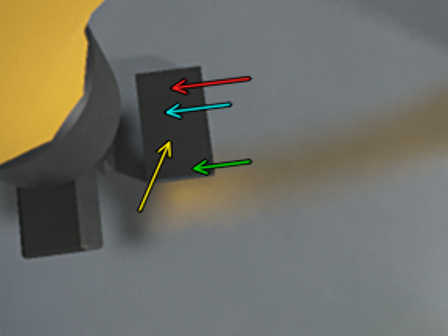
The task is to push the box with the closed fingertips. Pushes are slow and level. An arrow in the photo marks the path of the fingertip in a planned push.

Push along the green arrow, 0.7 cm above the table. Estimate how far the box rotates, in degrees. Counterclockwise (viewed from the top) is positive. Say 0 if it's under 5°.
-23
